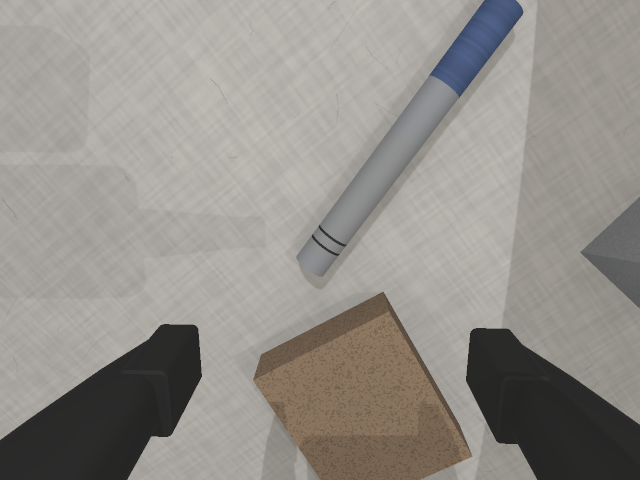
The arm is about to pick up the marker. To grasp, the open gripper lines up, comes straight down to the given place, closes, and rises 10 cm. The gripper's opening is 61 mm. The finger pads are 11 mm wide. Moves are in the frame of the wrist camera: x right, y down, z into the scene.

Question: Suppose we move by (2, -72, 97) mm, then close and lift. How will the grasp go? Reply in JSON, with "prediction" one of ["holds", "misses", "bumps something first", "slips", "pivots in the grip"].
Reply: {"prediction": "bumps something first"}
